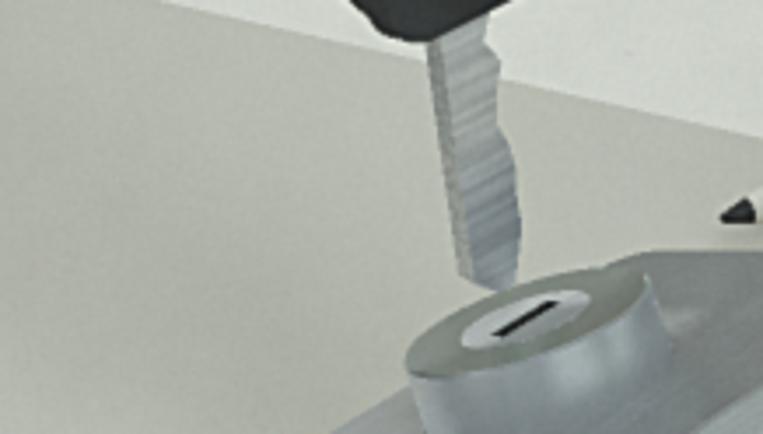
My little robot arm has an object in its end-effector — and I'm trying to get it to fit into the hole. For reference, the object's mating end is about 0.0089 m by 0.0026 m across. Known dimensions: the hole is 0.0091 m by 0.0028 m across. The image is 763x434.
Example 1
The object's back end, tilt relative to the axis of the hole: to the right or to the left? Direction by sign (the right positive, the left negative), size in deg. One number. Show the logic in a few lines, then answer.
Leading end at (498, 286)
30 mm back along its center line: (462, 33)
If it were straight, that would be at (410, 31)
The difference has a component of 48.7 px to the right
At about 9.38 px/mm, that's 48.7 / 9.38 = 5.2 mm
Its back end leans asin(5.2 / 30) = 10° that way, so its leading end points to the left
Answer: +10
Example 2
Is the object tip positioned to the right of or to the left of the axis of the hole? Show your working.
Leading end at (498, 286), hole at (525, 319)
Gap along the axis ≈ 4.3 mm
Pushed straight in, it lands at (510, 322)
Its miss has a component of 14.5 px to the left
Scale that way ≈ 9.14 px/mm
Offset = 14.5 / 9.14 = 1.6 mm
Answer: Left
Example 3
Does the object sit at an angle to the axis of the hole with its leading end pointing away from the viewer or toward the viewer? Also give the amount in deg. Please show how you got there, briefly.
If it were straight, the object would be seen about 74° from end-on
It's seen about 64° from end-on
Its back end leans 74 - 64 = 10° toward the viewer, so its leading end points away from the viewer
Answer: 10° away
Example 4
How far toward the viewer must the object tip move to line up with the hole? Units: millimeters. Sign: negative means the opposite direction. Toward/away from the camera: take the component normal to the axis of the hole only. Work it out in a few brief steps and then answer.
Leading end at (498, 286), hole at (525, 319)
Gap along the axis ≈ 4.3 mm
Pushed straight in, it lands at (510, 322)
Its miss has a component of 2.1 px away from the viewer
Scale that way ≈ 2.6 px/mm
Offset = 2.1 / 2.6 = 0.8 mm
Answer: +0.8
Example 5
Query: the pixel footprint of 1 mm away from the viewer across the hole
2.6
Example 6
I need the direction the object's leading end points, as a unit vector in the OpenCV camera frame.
[0.13, 0.92, 0.37]
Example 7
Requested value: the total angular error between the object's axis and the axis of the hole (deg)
15
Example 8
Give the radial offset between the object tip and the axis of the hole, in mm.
1.8
